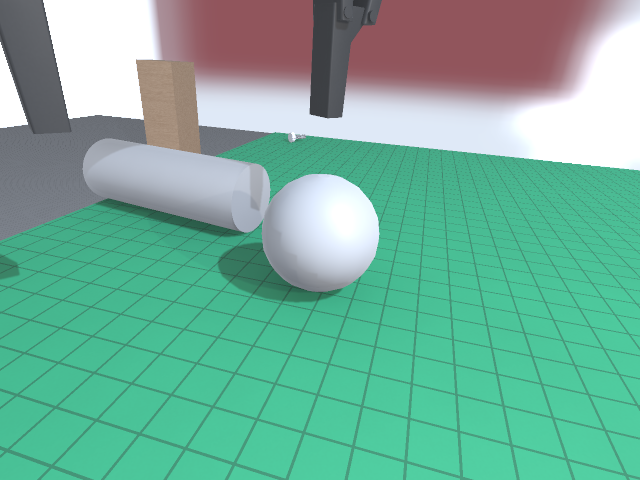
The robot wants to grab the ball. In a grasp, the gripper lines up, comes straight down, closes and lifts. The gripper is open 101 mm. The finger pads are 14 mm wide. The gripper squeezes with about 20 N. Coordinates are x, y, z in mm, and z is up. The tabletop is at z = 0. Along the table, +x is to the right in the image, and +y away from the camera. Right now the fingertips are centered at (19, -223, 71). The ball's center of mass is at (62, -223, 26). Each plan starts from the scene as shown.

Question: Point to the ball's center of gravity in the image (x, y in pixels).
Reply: (320, 233)

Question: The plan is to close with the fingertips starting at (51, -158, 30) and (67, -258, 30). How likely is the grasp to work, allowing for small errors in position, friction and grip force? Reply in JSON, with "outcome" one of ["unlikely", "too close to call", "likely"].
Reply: {"outcome": "likely"}

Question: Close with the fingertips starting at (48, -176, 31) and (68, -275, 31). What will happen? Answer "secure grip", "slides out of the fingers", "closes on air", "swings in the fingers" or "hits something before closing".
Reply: secure grip

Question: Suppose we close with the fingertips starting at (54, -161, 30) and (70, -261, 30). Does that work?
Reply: Yes.

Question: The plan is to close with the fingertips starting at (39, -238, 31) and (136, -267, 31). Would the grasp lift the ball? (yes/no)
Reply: no

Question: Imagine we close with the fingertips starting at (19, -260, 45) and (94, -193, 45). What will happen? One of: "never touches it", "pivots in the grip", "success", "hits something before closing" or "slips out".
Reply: slips out

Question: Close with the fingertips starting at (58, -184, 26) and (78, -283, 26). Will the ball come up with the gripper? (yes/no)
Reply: yes

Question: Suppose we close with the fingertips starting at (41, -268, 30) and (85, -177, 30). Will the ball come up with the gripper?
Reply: Yes

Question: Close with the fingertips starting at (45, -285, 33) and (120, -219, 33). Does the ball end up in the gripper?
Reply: No
